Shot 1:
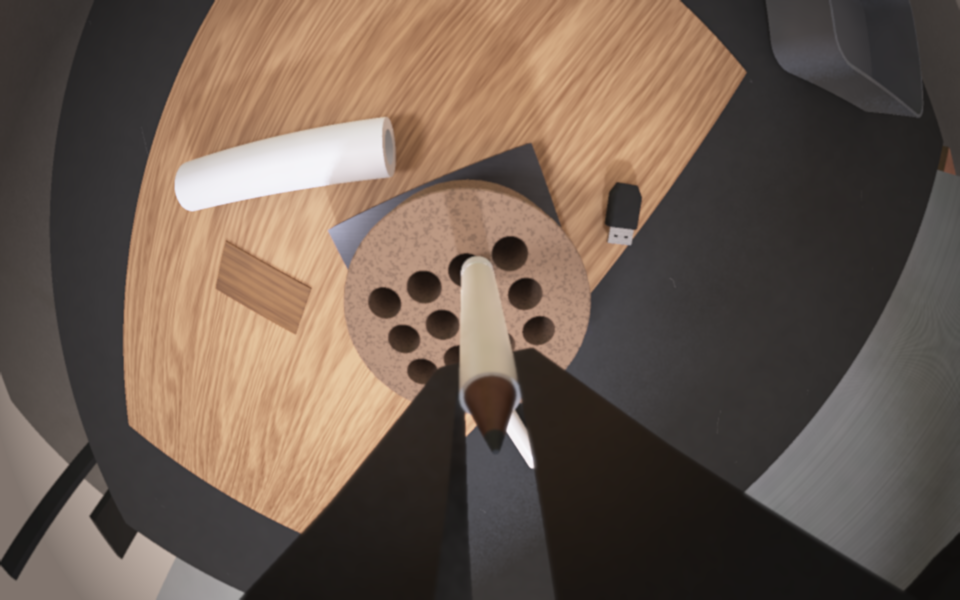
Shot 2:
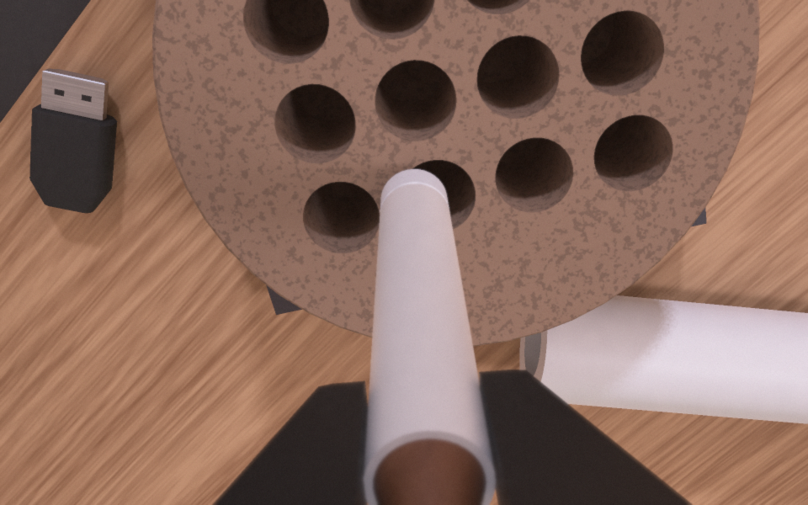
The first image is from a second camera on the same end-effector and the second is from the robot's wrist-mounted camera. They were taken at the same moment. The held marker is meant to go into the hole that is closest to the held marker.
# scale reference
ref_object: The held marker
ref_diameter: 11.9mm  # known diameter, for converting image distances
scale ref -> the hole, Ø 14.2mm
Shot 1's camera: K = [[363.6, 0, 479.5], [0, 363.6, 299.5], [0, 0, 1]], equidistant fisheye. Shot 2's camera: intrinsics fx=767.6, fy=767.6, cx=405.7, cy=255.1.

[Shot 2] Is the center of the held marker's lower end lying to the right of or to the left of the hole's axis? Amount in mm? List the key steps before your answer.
Leading end at (413, 199), hole at (437, 197)
Gap along the axis ≈ 1.4 mm
Pushed straight in, it lands at (413, 196)
Its miss has a component of 23.0 px to the left
Scale that way ≈ 5.5 px/mm
Offset = 23.0 / 5.5 = 4.2 mm
So: Left, 4.2 mm

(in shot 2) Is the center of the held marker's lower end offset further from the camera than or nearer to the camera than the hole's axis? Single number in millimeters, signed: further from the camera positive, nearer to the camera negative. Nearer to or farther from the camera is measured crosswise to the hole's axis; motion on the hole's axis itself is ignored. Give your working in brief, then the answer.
Shot 2: leading end at (413, 199), hole at (437, 197)
Shot 1: leading end at (477, 270), hole at (466, 270)
Let g be the gap along the axis, d the offset away from shot 2's camera, and s the offset to the right in shot 2
s ≈ -4.2 mm
In shot 2 it looks -0.4 mm out along the axis: 0.34 g + 0.94 d + 0.04 s = -0.4
In shot 1 it looks -0.1 mm out along the axis: 0.32 g - 0.9 d + 0.3 s = -0.1
Solving: g = 1.5 mm, d = -0.8 mm
So: -0.8

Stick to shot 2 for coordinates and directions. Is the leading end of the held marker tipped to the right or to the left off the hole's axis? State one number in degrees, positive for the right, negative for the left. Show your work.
Leading end at (413, 199)
50 mm back along its center line: (421, 338)
If it were straight, that would be at (426, 337)
The difference has a component of 4.7 px to the left
At about 8.28 px/mm, that's 4.7 / 8.28 = 0.6 mm
Its tail end leans asin(0.6 / 50) = 1° that way, so its leading end points to the right
So: 1

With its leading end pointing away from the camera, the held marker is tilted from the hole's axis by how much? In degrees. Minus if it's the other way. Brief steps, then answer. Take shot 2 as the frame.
If it were straight, the held marker would be seen about 20° from end-on
It's seen about 20° from end-on
Its tail end leans 20 - 20 = 0°
So: 0
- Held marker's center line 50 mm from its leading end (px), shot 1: (483, 333)
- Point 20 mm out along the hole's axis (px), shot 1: (465, 290)
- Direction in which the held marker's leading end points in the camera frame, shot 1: [-0.04, -0.39, 0.92]
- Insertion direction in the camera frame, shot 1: [-0.03, -0.40, 0.92]
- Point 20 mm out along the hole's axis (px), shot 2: (444, 239)
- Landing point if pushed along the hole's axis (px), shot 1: (477, 269)
